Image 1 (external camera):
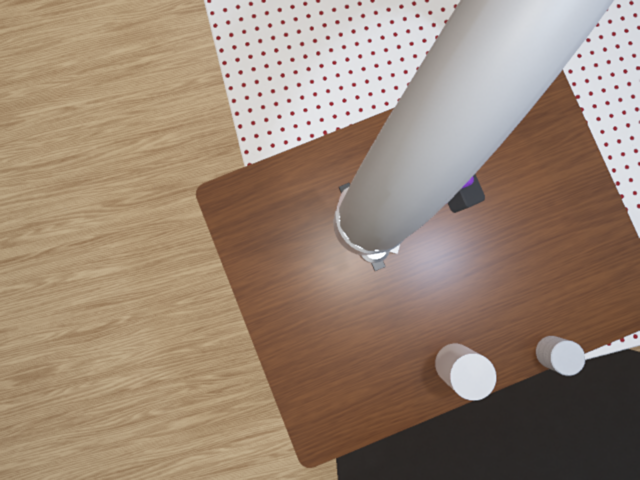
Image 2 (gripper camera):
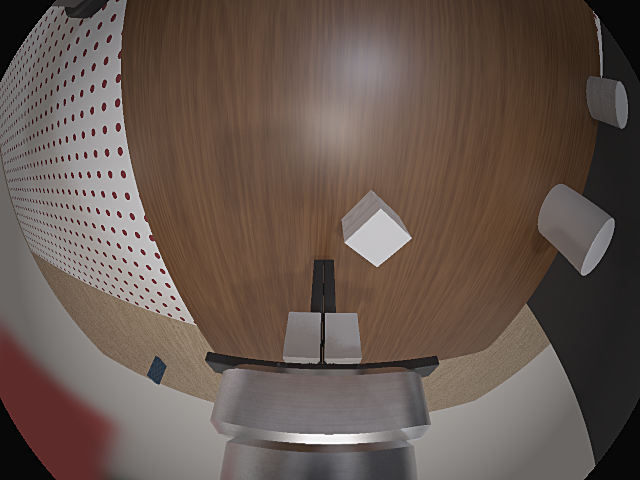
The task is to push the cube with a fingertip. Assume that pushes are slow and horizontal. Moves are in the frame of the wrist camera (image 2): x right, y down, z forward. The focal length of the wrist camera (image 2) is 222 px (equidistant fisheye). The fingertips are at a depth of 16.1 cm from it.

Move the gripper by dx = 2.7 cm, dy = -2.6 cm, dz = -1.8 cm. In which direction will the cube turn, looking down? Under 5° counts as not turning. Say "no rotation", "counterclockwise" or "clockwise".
no rotation
